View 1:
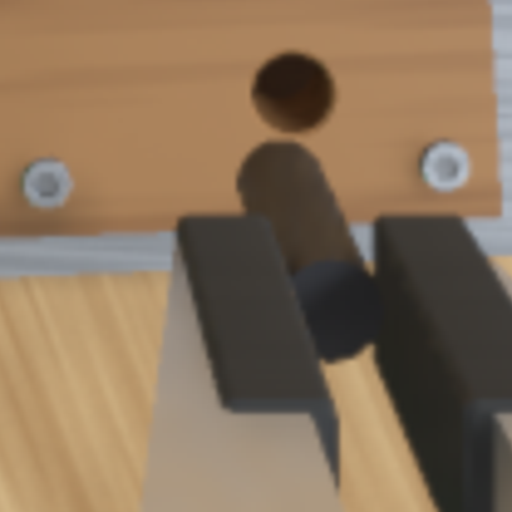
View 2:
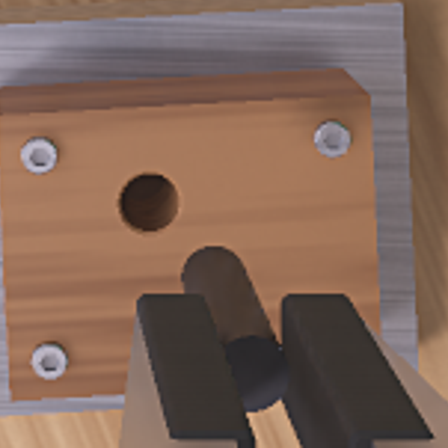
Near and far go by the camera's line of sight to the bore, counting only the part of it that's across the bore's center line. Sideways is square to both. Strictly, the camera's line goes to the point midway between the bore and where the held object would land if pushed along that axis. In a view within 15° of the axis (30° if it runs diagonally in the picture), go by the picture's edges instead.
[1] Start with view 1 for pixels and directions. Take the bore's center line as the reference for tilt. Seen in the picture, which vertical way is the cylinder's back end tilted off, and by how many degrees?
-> Down, 2°
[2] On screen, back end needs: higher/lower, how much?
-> Higher, 2°
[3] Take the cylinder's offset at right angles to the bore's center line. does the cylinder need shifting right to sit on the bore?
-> yes
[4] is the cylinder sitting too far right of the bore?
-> no
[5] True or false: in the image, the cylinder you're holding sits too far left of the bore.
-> True
